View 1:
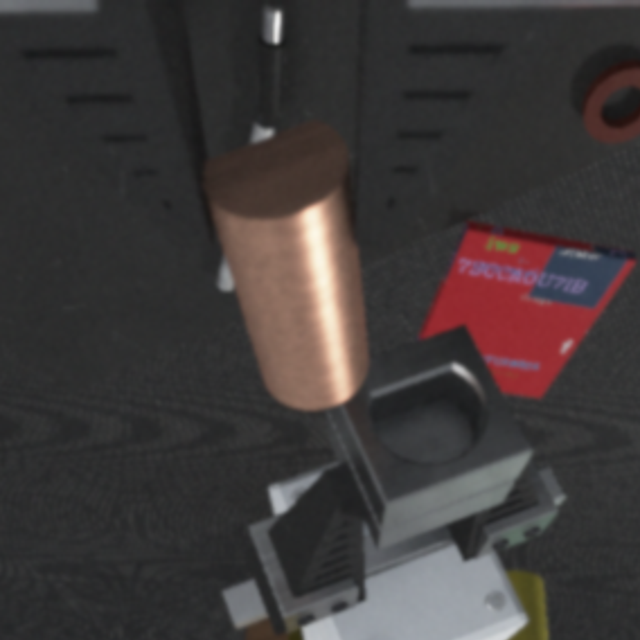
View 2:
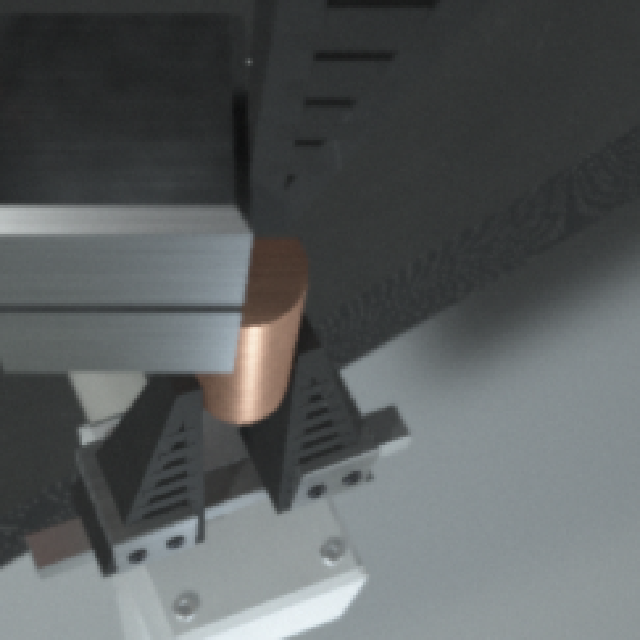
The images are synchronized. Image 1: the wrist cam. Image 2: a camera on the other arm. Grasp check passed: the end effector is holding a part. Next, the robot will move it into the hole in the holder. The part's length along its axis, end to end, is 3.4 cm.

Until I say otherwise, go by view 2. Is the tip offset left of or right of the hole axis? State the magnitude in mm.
Right, 15.3 mm
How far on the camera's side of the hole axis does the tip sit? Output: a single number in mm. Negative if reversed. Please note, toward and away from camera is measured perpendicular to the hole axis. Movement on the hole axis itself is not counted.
-9.3
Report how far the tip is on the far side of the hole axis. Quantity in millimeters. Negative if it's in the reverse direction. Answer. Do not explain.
9.3
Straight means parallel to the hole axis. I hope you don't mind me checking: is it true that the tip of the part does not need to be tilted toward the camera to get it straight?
Yes
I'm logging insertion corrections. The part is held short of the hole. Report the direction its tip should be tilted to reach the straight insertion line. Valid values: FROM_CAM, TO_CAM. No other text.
FROM_CAM
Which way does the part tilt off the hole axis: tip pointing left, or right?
Left
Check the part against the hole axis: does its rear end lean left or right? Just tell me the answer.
Right
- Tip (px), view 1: (315, 365)
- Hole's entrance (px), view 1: (427, 409)
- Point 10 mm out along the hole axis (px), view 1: (435, 377)
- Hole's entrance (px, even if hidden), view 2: (120, 278)
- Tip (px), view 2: (246, 270)
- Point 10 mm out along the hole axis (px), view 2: (124, 329)
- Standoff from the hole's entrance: 9.7 mm
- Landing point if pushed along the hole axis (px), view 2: (254, 217)
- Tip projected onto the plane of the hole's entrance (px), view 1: (316, 397)
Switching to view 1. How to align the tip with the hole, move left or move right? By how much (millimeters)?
Right, 17.9 mm
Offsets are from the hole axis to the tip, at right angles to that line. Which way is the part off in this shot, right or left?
It's off to the left.
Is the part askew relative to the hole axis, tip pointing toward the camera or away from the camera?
Toward
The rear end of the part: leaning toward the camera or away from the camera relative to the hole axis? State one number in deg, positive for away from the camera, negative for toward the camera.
5
